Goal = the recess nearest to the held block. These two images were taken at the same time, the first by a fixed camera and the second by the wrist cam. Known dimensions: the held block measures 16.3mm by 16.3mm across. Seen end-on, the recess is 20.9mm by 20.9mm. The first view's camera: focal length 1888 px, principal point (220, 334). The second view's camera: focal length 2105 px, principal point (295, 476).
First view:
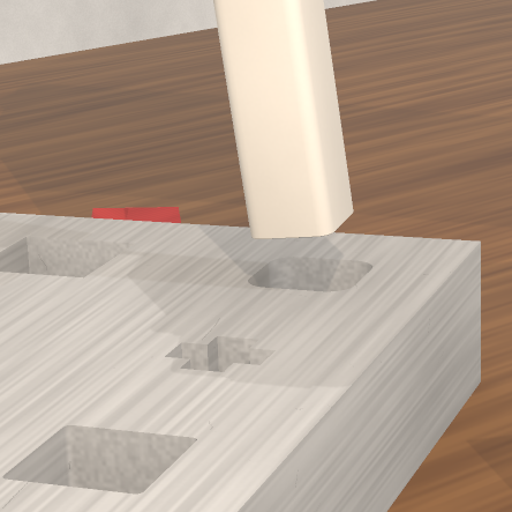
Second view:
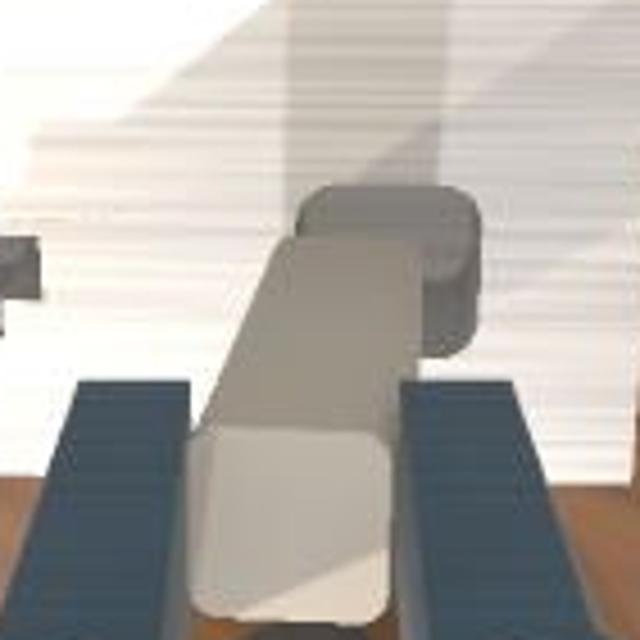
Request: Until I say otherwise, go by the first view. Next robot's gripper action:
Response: Tilt the held block's back end 7° right, pivoting on its tip. Move the held block 4.3 mm away from the camera. Then slide it straight in.
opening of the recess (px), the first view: (310, 273)
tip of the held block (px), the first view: (302, 224)
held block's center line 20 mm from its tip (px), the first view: (287, 120)
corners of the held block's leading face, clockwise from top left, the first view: (247, 240), (276, 213), (357, 209), (330, 236)
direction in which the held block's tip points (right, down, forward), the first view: [0.16, 0.93, 0.32]
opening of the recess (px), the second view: (388, 273)
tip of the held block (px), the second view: (346, 309)
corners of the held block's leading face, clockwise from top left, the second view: (272, 234), (424, 238), (420, 384), (271, 379)
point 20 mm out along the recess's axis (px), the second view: (388, 340)
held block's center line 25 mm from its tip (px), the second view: (328, 378)
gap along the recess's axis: 10.9 mm
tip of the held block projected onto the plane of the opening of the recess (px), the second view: (348, 274)
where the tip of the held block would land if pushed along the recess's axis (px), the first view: (304, 280)
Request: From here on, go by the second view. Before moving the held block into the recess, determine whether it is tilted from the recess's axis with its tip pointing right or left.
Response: right
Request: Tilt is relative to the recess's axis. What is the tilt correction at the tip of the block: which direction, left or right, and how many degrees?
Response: Left, 3°
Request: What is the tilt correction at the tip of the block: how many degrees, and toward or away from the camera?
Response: 6° toward the camera
